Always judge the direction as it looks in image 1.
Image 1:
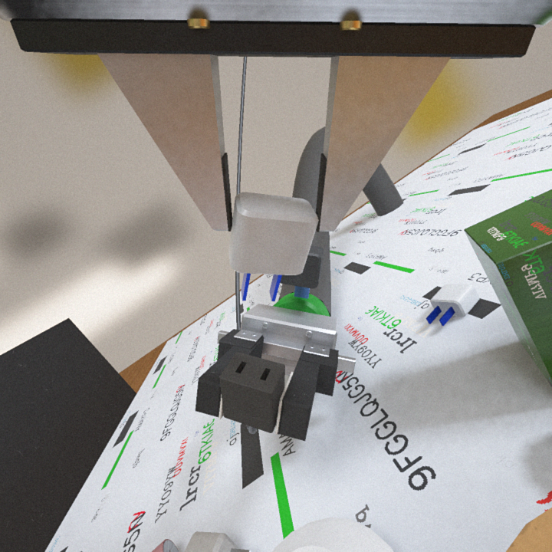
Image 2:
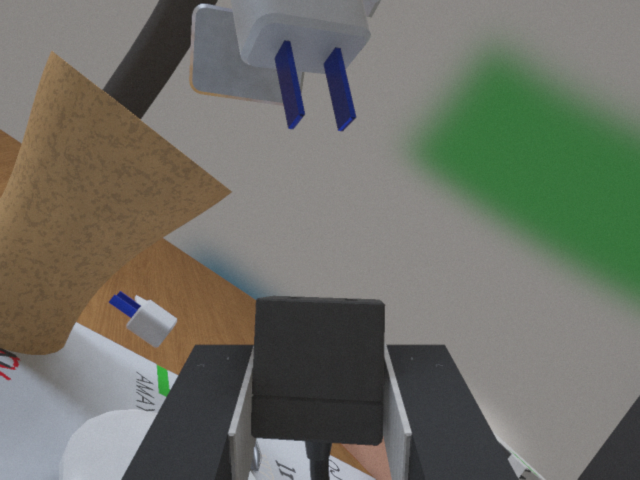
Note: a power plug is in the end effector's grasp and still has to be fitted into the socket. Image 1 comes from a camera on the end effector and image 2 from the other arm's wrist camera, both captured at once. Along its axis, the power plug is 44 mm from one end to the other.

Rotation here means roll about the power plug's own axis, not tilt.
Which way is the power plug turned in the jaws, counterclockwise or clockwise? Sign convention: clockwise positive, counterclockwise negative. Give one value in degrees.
-10

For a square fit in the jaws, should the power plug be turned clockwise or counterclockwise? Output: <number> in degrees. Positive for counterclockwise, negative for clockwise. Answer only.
-10

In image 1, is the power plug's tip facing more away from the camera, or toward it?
Away
